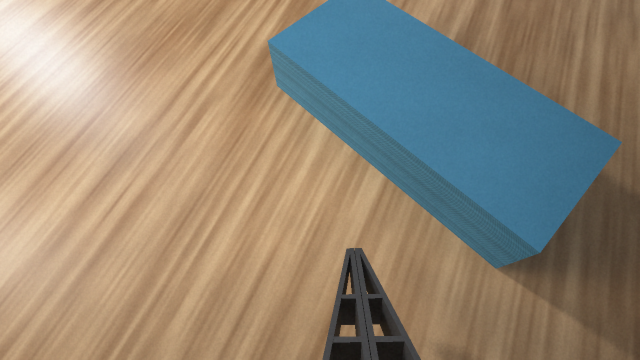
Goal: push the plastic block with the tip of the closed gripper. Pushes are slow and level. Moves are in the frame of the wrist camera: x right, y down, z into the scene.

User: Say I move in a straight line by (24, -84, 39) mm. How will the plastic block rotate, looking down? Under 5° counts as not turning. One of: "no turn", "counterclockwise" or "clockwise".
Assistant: clockwise

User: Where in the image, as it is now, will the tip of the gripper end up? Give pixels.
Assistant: (394, 68)

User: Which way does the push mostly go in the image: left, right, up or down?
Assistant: up

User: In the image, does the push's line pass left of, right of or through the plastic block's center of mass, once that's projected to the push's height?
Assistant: Left of it

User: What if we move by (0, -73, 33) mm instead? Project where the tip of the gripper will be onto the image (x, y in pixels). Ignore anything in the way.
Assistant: (346, 86)
